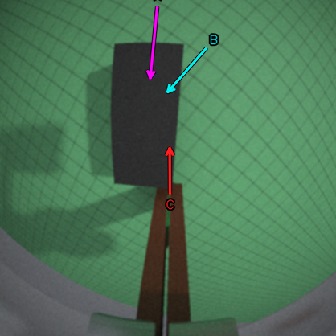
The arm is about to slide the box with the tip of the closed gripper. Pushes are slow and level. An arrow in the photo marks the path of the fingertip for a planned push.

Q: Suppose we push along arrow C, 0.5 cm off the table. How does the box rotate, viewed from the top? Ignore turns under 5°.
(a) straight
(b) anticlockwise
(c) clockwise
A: b
